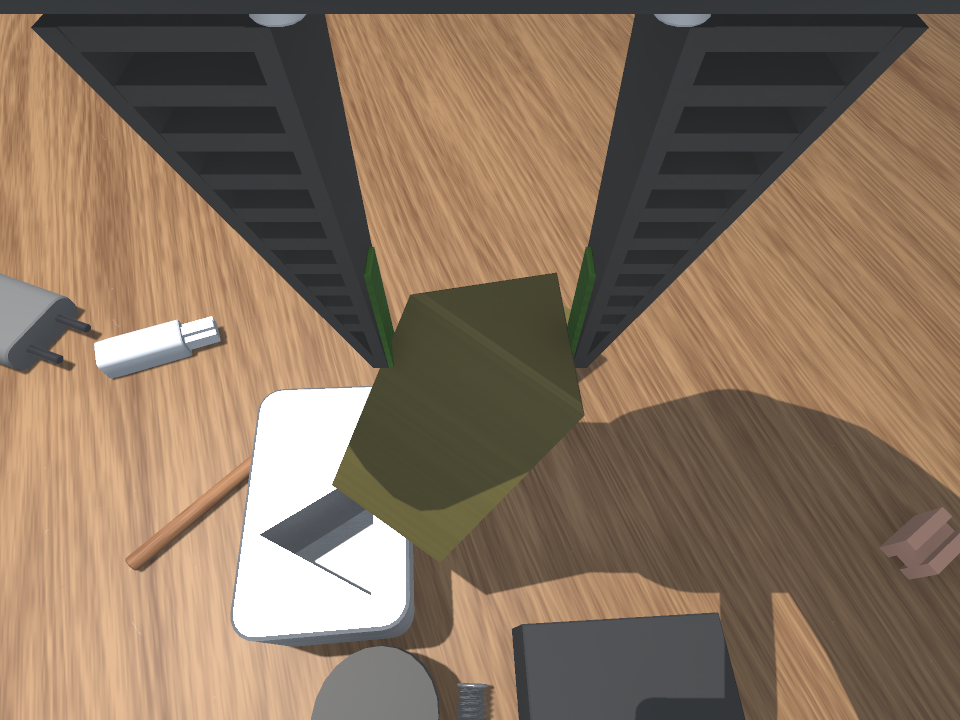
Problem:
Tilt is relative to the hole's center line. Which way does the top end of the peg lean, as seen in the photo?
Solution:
Right
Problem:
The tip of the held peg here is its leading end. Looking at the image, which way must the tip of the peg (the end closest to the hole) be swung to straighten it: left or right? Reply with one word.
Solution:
right
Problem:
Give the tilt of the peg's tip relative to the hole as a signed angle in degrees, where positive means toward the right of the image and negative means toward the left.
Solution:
-18°
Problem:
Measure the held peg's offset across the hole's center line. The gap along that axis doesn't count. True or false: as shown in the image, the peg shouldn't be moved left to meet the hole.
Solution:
False
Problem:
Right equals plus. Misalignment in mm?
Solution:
23.0 mm
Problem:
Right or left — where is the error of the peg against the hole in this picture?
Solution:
Right
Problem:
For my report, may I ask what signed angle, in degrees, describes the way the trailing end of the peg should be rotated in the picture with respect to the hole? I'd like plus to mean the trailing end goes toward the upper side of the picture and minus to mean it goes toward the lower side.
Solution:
-10°
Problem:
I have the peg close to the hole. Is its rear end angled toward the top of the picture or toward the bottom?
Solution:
Top
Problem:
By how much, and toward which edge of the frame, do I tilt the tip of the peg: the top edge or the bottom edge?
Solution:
10° toward the top edge
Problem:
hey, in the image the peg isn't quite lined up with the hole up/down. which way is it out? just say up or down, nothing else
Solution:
up
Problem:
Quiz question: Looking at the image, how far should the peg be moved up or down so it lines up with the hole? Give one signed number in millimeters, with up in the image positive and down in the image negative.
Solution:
-9.6 mm
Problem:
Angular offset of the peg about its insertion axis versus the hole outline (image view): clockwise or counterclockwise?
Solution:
clockwise
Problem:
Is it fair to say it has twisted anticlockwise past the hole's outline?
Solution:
No
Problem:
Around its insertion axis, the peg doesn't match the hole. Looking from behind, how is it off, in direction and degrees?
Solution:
Clockwise by 5°
